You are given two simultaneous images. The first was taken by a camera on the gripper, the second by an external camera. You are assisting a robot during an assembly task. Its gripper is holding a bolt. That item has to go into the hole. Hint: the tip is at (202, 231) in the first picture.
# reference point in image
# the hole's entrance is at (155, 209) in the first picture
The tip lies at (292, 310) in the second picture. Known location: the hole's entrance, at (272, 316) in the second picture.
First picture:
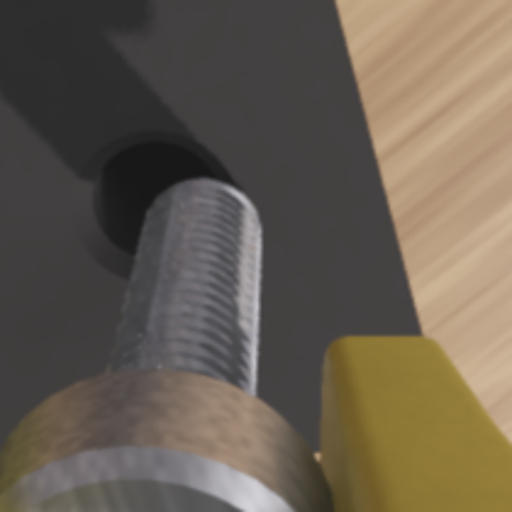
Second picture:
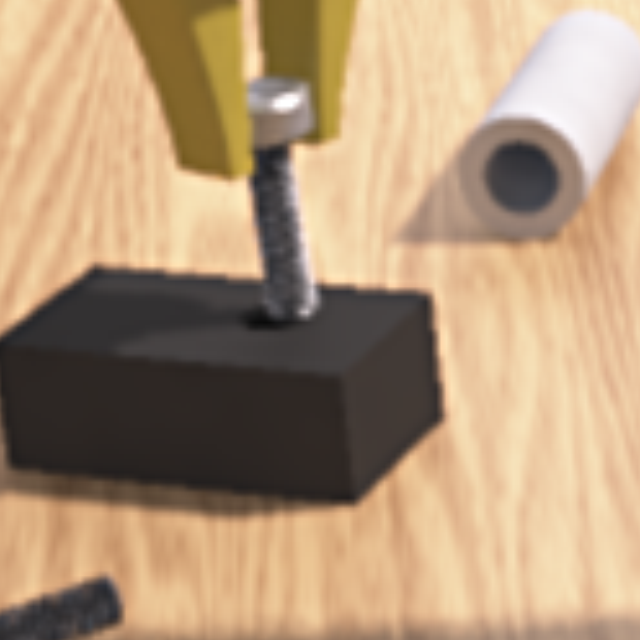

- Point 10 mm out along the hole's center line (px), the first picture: (147, 265)
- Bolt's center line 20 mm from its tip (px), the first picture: (184, 356)
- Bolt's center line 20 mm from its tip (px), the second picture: (277, 215)
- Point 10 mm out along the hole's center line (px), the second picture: (266, 269)
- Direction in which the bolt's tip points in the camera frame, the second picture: [0.12, 0.88, 0.46]
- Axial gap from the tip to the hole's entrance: 0 mm
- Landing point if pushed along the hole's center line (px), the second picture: (292, 311)
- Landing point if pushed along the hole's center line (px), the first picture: (202, 229)

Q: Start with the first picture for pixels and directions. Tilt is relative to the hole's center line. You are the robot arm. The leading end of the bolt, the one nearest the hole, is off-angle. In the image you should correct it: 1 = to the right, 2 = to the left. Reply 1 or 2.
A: 2

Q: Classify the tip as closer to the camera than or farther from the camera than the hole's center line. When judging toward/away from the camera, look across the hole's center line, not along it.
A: Farther

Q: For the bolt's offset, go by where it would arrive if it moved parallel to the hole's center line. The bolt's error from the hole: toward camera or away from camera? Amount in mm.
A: Away from camera, 1 mm.

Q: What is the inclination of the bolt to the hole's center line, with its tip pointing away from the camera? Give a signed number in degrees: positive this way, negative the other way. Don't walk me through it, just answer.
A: 1
